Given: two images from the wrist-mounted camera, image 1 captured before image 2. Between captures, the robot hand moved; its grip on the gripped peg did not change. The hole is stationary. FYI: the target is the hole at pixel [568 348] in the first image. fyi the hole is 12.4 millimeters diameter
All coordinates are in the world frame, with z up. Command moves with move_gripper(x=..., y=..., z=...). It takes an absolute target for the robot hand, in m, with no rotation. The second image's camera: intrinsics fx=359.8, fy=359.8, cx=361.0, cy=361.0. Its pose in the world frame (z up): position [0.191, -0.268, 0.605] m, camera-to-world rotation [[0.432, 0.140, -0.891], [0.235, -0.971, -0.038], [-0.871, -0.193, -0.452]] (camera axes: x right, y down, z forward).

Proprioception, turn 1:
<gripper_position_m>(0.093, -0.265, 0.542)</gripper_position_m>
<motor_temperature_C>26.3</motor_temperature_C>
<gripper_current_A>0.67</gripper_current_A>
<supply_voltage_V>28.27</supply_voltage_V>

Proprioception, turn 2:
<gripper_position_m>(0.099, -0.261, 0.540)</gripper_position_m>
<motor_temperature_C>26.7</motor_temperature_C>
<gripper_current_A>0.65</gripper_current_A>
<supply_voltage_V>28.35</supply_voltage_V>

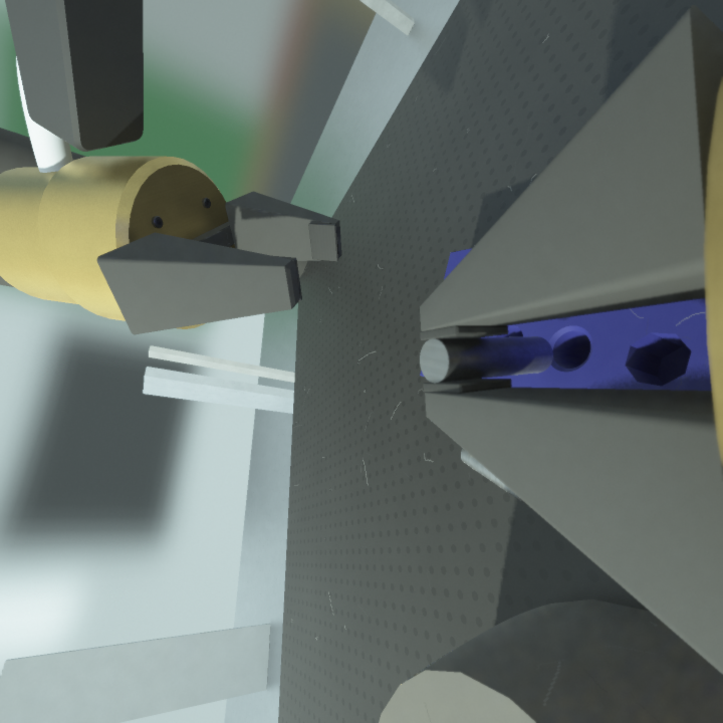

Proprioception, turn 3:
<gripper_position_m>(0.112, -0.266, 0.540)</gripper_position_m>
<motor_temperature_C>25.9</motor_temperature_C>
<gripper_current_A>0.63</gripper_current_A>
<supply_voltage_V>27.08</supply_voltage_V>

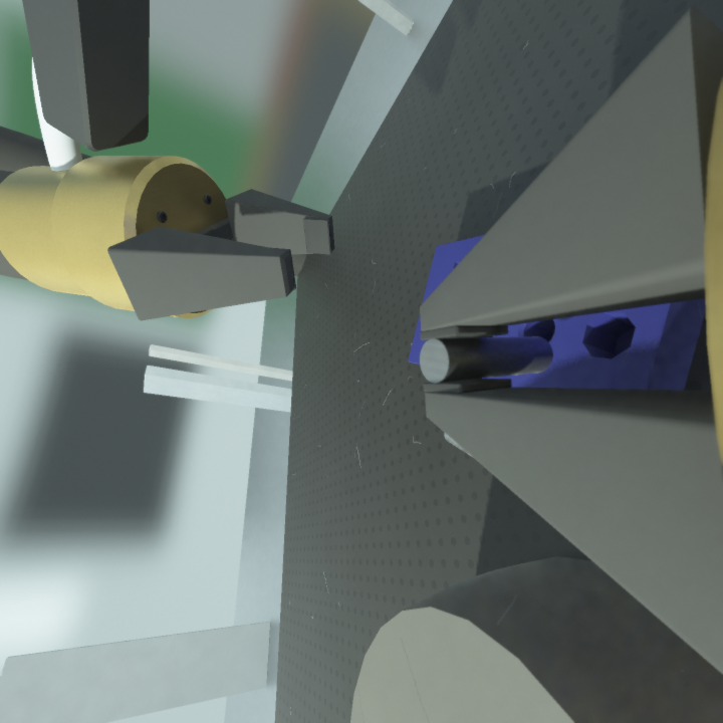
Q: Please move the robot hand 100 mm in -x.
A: move_gripper(x=0.012, y=-0.266, z=0.540)

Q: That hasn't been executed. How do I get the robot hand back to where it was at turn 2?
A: move_gripper(x=0.099, y=-0.261, z=0.540)
